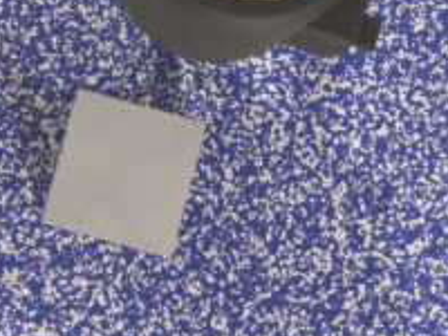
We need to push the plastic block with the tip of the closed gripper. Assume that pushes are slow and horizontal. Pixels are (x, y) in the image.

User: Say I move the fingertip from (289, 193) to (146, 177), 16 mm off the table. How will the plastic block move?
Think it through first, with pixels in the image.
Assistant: In the image, it goes mostly left.
The center of mass is at (120, 175).
The push's line passes through the center of mass.
Pushing left, through the center of mass, slides it with almost no turn.
Answer: It slides along with almost no turn.
